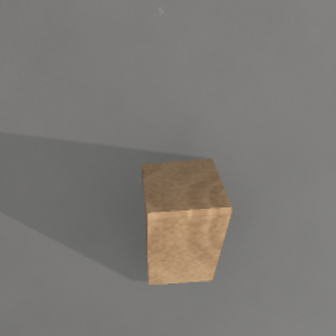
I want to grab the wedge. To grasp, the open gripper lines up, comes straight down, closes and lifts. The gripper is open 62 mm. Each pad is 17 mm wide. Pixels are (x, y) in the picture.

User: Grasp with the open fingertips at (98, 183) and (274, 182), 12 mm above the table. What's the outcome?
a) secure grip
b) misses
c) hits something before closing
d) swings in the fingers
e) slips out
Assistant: a
